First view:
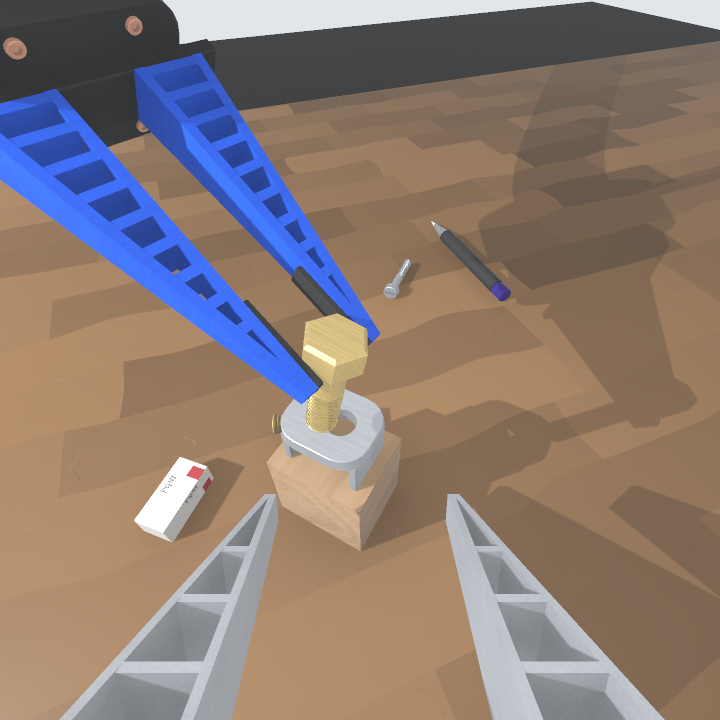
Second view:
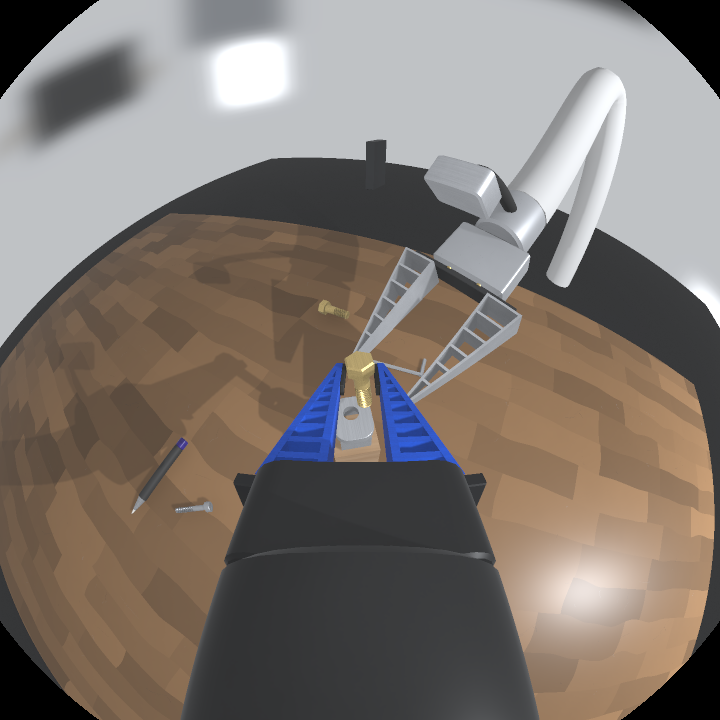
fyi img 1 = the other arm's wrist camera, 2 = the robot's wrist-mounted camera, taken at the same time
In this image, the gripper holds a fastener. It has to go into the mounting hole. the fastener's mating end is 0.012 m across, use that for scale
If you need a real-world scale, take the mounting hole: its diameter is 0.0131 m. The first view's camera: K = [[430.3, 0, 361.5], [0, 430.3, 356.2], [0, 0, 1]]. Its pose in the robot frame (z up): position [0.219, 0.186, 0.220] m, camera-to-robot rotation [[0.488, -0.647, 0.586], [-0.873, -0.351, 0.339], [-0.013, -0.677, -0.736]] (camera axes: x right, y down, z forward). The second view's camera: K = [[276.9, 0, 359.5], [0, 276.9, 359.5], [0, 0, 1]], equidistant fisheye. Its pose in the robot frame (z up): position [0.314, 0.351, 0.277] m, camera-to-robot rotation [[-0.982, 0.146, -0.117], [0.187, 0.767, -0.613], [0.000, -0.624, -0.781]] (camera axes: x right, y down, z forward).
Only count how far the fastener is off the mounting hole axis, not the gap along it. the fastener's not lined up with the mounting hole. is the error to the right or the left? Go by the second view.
to the right
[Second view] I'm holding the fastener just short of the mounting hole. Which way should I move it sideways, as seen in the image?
Left.
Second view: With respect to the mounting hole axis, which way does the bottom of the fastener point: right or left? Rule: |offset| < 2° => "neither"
right
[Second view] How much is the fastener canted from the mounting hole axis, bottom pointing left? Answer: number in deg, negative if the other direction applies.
-6
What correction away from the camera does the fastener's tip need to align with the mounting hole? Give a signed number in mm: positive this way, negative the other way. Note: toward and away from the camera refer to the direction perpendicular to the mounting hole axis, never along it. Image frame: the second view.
-1.2
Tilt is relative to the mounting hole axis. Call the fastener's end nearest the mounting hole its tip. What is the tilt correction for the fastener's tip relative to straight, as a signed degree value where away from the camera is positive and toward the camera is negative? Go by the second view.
+9°
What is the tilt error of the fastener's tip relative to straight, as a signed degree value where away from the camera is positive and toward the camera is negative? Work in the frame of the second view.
-9°
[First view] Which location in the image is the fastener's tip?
(321, 420)
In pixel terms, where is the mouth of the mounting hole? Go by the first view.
(340, 422)
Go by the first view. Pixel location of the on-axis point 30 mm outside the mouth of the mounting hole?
(336, 375)
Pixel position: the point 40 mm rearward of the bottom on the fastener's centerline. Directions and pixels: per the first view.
(334, 348)
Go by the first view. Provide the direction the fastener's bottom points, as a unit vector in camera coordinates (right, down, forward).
[-0.17, 0.65, 0.74]
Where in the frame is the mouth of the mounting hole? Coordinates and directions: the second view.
(350, 413)
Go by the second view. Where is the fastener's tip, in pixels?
(364, 402)
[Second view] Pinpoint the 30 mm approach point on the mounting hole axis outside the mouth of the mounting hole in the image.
(349, 394)
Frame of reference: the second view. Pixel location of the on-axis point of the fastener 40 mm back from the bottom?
(359, 365)
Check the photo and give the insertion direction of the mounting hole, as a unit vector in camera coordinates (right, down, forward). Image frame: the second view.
[0.00, 0.62, 0.78]
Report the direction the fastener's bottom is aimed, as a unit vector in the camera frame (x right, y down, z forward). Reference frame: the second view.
[0.10, 0.73, 0.67]
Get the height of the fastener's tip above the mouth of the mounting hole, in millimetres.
15.7 mm
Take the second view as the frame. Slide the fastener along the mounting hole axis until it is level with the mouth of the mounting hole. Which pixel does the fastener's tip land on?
(364, 411)
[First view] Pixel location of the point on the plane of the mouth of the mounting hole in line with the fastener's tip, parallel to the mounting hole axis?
(324, 442)
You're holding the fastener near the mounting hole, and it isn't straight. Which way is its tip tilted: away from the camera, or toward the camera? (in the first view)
away
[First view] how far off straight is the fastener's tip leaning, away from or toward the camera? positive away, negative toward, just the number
+3°
